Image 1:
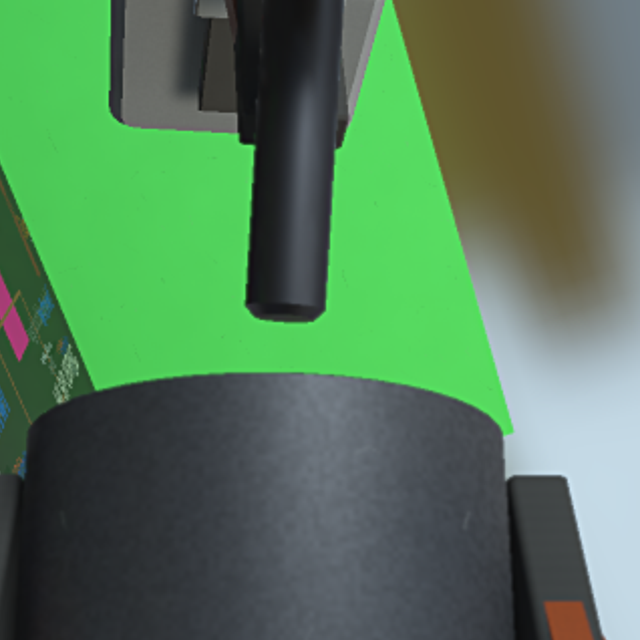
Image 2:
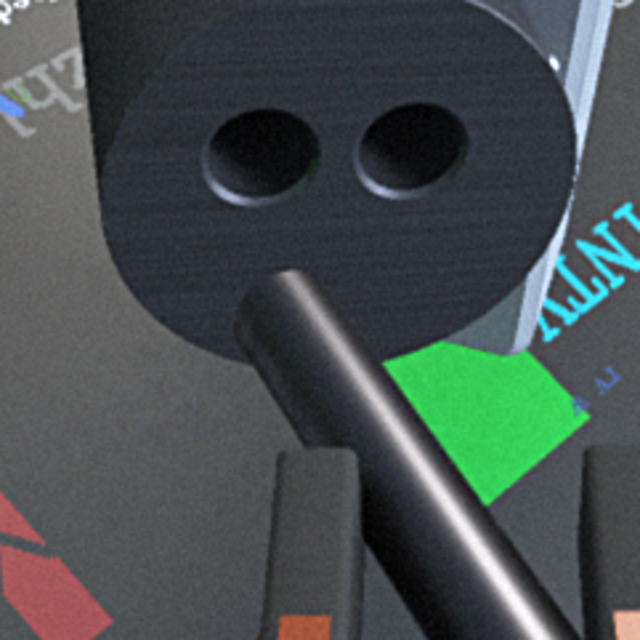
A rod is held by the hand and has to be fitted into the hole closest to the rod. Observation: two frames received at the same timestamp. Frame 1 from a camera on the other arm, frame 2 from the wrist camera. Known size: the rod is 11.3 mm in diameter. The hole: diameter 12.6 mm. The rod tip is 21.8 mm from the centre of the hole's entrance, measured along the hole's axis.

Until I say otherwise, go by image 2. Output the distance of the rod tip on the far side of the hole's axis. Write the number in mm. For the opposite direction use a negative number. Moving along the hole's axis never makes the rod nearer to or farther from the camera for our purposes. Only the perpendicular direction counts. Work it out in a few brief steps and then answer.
Image 2: tip at [277, 306], hole at [261, 158]
Image 1: tip at [284, 318], hole at [312, 468]
Let g be the gap along the axis, d the offset away from image 2's camera, and s the offset to the right in image 2
s ≈ -2.0 mm
In image 2 it looks 15.7 mm out along the axis: 0.6 g + 0.8 d + 0.01 s = 15.7
In image 1 it looks 20.8 mm out along the axis: 0.97 g + 0.06 d + 0.24 s = 20.8
Solving: g = 21.7 mm, d = 3.4 mm
Answer: 3.4
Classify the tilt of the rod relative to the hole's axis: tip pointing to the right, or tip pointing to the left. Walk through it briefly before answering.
Tip at [277, 306]
30 mm back along its center line: [400, 488]
If it were straight, that would be at [324, 516]
The difference has a component of 80.4 px to the right
At about 10.48 px/mm, that's 80.4 / 10.48 = 7.7 mm
Its back end leans asin(7.7 / 30) = 15° that way, so its tip points to the left
Answer: left
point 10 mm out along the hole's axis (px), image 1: [311, 396]
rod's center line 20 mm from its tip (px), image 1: [293, 175]
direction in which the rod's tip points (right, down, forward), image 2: [-0.46, -0.63, 0.63]
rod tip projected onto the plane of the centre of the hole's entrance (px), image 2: [249, 184]
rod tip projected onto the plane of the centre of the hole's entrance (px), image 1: [285, 470]
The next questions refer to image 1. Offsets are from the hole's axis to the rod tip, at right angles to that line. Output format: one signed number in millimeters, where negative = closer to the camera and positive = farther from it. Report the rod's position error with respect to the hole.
1.2
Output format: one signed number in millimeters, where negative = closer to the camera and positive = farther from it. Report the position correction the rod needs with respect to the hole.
-1.2
